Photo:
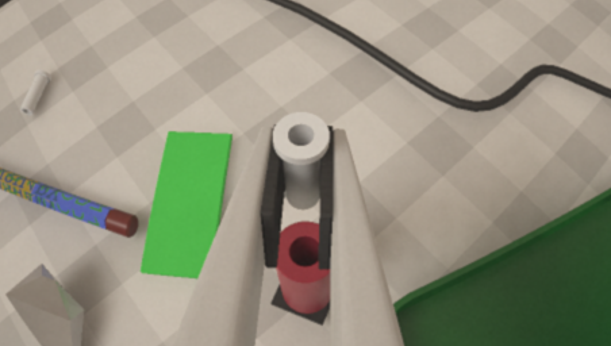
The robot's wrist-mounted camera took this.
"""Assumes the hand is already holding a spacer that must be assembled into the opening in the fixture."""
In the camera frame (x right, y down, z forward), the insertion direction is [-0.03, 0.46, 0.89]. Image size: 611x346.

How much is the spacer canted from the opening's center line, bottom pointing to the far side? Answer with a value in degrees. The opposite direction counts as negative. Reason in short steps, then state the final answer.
Bottom at [303, 194]
20 mm back along its center line: [301, 146]
If it were straight, that would be at [301, 149]
The difference has a component of 3.4 px to the far side
At about 4.64 px/mm, that's 3.4 / 4.64 = 0.7 mm
Its back end leans asin(0.7 / 20) = 2° that way, so its bottom points to the near side
Final answer: -2

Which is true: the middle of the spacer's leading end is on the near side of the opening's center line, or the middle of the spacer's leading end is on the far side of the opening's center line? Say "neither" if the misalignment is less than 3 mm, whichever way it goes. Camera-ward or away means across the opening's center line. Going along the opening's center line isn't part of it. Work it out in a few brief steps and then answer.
Bottom at [303, 194], opening at [305, 251]
Gap along the axis ≈ 42.1 mm
Pushed straight in, it lands at [305, 252]
Its miss has a component of 1.7 px to the near side
Scale that way ≈ 3.15 px/mm
Offset = 1.7 / 3.15 = 0.5 mm
Final answer: neither

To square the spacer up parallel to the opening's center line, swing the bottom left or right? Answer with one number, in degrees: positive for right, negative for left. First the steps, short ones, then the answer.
Bottom at [303, 194]
20 mm back along its center line: [301, 146]
If it were straight, that would be at [301, 149]
The difference has a component of 0.3 px right
At about 5.36 px/mm, that's 0.3 / 5.36 = 0.1 mm
Its back end leans asin(0.1 / 20) = 0° that way
Final answer: 0
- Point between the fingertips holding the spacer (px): [303, 152]
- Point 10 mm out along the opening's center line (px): [304, 240]
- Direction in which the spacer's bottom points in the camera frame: [-0.03, 0.49, 0.87]
